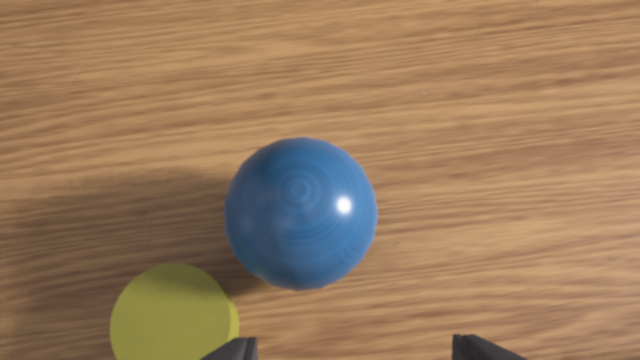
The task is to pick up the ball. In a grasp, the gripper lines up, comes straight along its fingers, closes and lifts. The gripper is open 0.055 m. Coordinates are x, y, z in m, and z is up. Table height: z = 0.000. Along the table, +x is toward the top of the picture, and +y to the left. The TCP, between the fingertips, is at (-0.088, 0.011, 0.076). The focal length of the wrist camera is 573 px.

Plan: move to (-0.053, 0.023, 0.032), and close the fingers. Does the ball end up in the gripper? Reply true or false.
false
